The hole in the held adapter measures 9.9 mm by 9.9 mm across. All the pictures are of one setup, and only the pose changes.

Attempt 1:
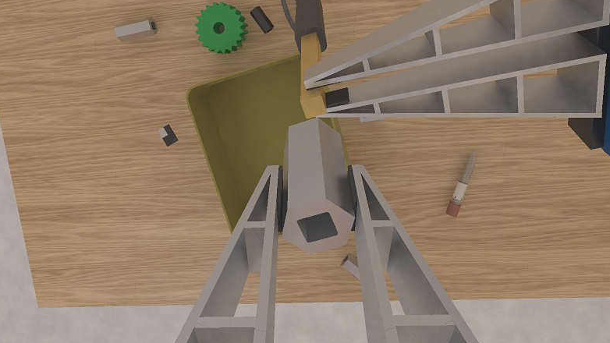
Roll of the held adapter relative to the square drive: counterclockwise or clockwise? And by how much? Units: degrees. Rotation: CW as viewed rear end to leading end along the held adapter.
counterclockwise, 2 degrees
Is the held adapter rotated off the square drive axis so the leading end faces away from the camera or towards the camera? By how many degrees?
away, 1 degree
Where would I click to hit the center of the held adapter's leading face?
(311, 142)

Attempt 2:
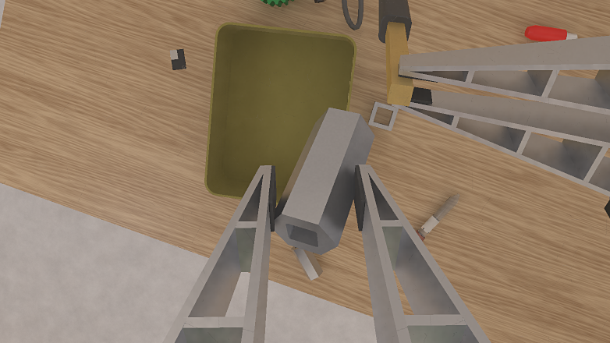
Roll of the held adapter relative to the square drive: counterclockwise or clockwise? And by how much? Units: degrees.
counterclockwise, 4 degrees
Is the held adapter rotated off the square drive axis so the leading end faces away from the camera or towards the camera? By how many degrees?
towards, 16 degrees
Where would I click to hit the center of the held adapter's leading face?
(344, 128)

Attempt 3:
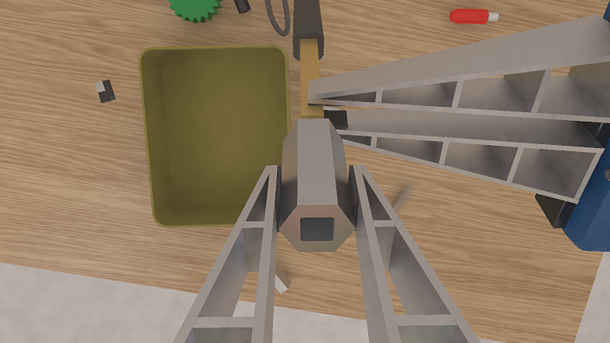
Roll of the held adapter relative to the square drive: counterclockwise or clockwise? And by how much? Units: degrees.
0 degrees
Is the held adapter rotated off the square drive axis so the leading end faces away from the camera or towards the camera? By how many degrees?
0 degrees
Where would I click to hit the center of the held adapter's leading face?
(312, 140)

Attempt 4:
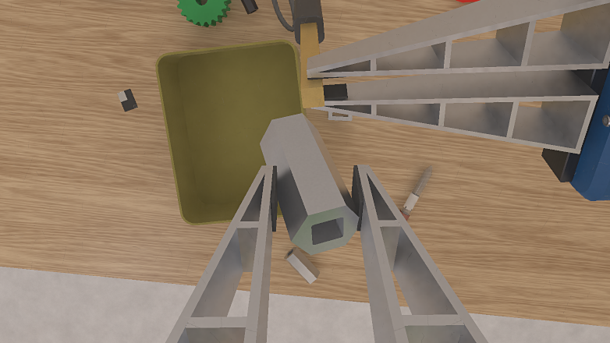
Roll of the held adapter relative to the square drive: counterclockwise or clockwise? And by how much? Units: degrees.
clockwise, 2 degrees
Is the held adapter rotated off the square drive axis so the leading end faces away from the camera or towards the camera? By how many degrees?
towards, 6 degrees
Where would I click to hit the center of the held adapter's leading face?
(288, 136)

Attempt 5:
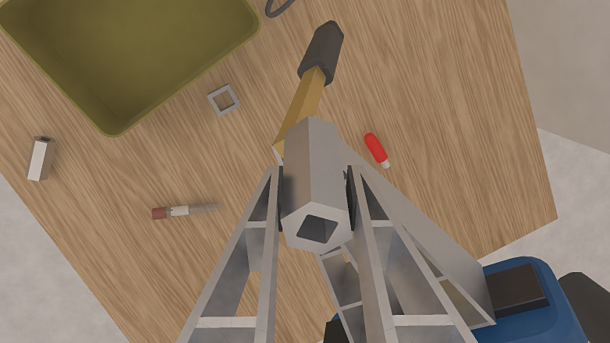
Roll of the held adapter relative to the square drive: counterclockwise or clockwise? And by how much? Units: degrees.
counterclockwise, 35 degrees
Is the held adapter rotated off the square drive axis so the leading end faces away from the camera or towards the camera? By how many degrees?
towards, 2 degrees
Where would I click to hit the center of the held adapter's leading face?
(312, 140)

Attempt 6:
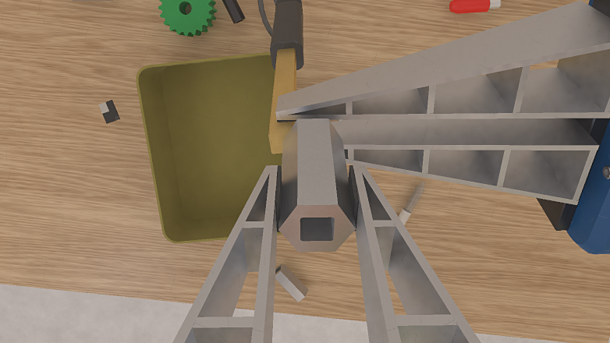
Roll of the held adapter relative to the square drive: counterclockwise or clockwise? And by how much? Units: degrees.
clockwise, 5 degrees
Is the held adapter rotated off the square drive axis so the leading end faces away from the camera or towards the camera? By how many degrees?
0 degrees
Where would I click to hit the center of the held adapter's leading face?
(312, 140)
